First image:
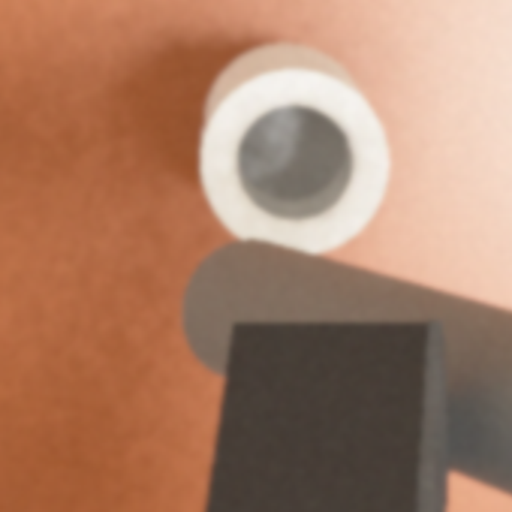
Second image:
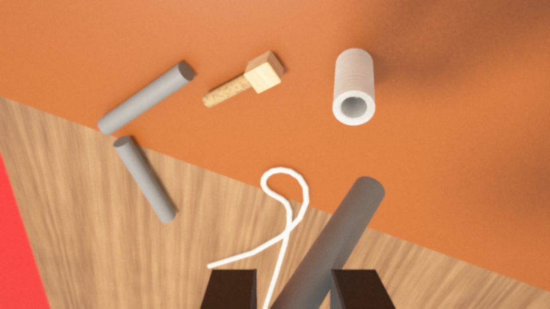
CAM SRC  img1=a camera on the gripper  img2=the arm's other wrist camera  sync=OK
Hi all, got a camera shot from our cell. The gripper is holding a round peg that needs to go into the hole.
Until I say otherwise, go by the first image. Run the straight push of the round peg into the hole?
No. Swing the round peg's tail end 23° left, pivoting on its tip. Move the round peg 4.8 mm right and 4.5 mm up in the image. Then guide it straight in.
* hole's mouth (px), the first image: (295, 163)
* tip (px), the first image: (249, 310)
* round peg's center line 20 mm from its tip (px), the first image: (375, 353)
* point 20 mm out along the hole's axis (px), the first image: (302, 191)
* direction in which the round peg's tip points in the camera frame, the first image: [-0.52, -0.16, 0.84]
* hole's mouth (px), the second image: (353, 108)
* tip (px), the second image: (369, 189)
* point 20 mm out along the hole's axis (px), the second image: (353, 138)
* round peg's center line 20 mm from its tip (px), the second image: (343, 231)
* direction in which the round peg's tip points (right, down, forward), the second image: [0.52, -0.57, 0.64]
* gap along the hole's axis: 51.1 mm
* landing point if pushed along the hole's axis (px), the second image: (367, 100)
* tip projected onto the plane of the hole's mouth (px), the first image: (243, 213)
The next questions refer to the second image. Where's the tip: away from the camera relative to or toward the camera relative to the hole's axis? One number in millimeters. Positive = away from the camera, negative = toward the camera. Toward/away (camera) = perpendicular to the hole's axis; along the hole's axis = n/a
-3.8
